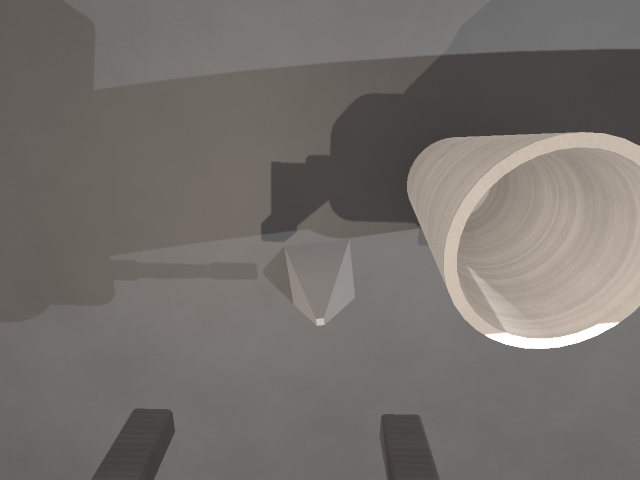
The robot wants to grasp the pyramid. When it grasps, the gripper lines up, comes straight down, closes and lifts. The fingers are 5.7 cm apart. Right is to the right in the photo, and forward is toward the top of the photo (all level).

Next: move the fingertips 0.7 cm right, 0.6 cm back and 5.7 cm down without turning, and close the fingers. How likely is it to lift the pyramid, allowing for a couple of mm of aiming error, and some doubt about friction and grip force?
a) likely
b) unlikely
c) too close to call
c

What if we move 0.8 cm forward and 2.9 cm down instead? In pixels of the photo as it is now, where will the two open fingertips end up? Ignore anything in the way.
(201, 336) and (369, 340)

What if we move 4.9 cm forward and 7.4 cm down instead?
(223, 188) and (360, 191)

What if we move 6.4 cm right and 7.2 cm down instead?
(372, 297) and (498, 300)

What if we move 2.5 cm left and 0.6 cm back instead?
(88, 437) and (290, 441)

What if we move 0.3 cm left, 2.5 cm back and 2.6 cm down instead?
(201, 420) and (358, 424)

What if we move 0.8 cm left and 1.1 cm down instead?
(160, 393) and (348, 397)
